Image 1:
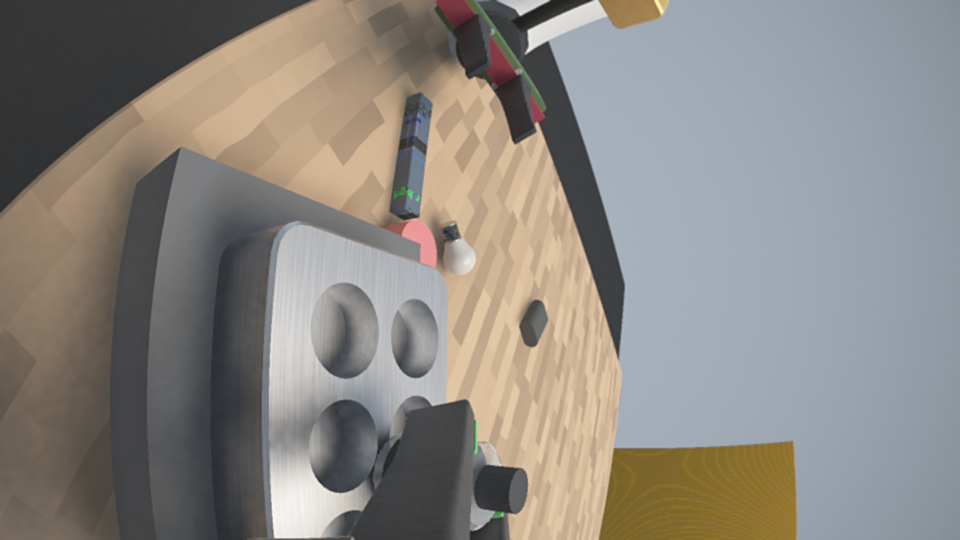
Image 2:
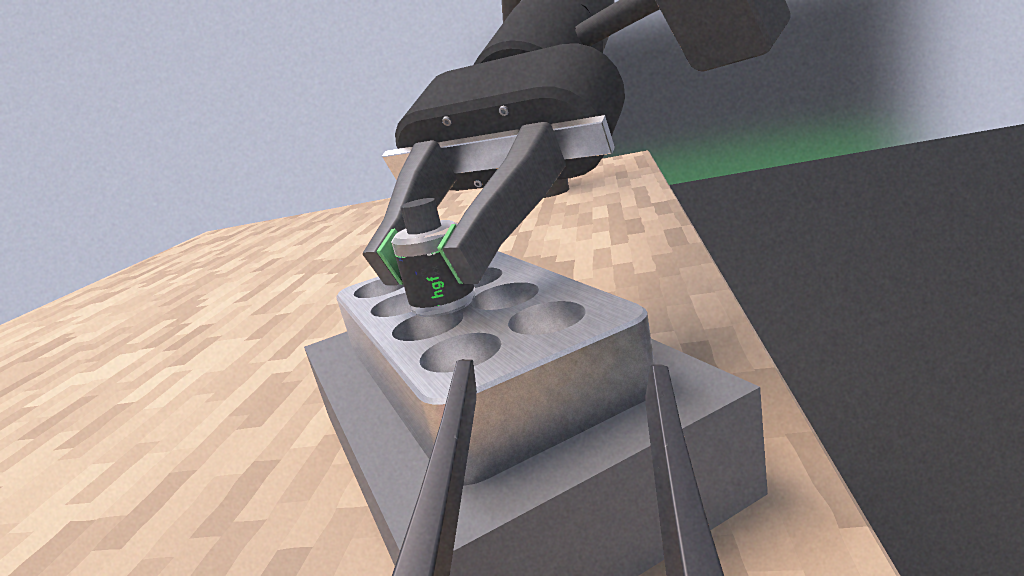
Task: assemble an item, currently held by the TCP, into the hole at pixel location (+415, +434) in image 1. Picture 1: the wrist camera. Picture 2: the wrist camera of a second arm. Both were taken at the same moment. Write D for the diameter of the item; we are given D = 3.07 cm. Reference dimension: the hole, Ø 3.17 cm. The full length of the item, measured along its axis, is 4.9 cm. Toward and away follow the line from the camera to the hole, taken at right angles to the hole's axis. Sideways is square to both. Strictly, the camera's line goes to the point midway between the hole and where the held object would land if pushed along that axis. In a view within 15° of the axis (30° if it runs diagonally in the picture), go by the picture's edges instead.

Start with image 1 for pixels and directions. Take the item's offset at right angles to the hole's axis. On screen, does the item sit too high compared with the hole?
No
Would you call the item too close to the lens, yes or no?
Yes
